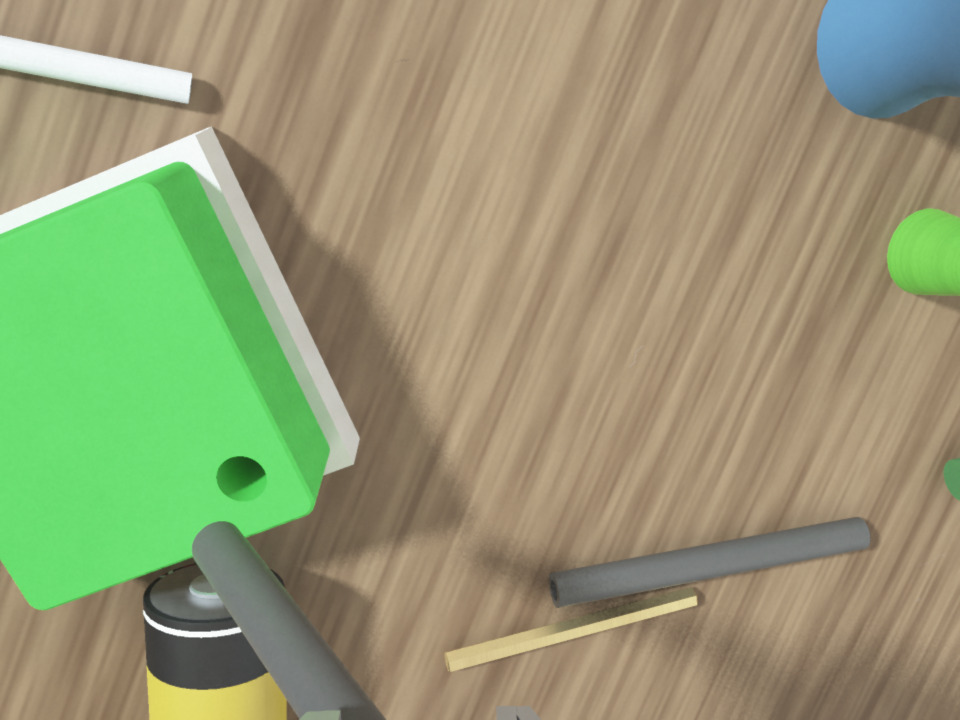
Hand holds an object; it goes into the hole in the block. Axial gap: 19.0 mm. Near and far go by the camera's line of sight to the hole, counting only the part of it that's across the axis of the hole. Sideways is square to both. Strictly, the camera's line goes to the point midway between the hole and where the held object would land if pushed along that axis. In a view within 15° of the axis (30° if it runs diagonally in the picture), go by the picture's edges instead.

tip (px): [216, 544]
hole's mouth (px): [241, 479]
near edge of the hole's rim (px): [251, 458]
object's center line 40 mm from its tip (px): [328, 699]
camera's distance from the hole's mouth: 17.2 cm
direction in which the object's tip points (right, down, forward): [-0.53, -0.31, 0.79]
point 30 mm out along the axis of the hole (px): [196, 576]
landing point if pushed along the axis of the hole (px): [243, 486]
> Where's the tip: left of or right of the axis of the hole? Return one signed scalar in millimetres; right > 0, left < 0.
+0.7
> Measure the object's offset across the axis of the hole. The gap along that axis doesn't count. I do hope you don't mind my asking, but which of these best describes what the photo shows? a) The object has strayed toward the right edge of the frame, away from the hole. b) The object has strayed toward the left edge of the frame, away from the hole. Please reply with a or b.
a
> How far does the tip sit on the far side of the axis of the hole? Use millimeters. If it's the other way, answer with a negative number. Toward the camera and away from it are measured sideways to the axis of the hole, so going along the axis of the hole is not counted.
+1.1
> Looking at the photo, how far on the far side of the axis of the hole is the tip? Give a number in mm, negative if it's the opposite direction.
+1.1
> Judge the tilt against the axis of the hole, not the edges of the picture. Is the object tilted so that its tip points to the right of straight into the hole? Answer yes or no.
no
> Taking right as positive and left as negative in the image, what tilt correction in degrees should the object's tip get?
28°
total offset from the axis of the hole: 1.3 mm
